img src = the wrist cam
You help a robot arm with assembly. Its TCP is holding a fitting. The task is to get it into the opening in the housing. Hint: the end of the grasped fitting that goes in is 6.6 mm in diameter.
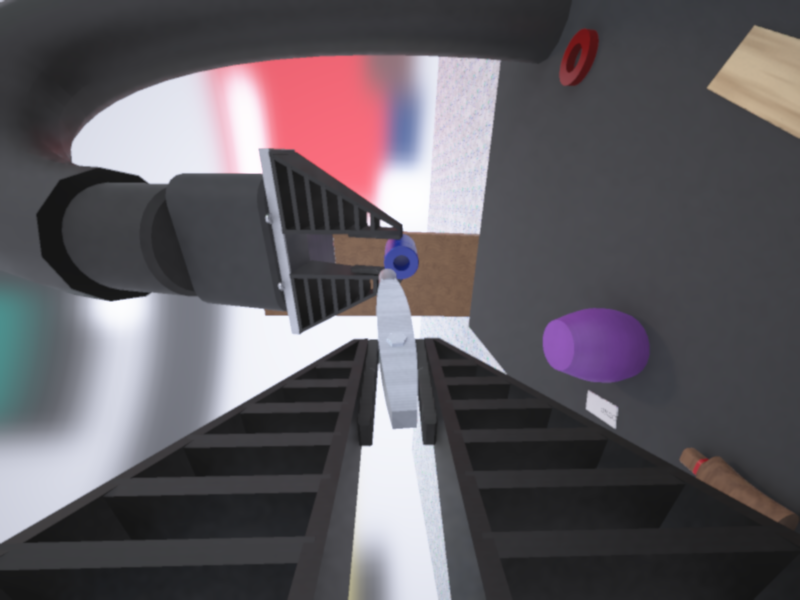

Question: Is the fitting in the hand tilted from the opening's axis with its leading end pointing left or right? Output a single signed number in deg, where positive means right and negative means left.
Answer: -4

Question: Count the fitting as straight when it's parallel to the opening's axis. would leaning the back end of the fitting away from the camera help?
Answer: no

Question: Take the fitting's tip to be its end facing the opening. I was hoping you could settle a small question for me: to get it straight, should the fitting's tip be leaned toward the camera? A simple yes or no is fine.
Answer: No

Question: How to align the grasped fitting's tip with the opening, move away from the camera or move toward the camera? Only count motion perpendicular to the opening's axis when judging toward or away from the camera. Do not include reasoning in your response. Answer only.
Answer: away

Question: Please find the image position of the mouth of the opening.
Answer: [401, 263]

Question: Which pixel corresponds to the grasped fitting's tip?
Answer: [387, 276]

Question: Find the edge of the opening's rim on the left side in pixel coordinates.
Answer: [393, 263]

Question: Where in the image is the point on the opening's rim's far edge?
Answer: [401, 271]

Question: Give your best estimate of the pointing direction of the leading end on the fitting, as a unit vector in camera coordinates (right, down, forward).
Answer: [-0.08, -0.45, 0.89]

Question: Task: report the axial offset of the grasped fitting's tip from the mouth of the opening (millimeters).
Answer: 20.2

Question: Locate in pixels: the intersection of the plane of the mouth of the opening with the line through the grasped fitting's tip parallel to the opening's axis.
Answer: [388, 260]

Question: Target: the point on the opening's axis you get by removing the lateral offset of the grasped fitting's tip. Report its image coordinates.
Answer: [402, 279]
